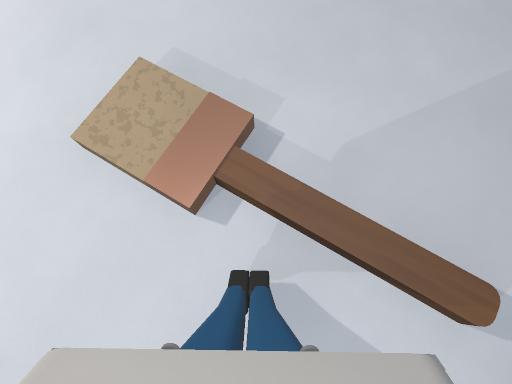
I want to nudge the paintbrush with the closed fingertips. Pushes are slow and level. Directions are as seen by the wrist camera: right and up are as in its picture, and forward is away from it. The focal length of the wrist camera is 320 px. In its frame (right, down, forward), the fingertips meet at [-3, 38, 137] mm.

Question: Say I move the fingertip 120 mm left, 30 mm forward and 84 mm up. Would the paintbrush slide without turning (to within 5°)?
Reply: Yes.

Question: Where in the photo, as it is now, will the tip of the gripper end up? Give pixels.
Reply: [20, 104]
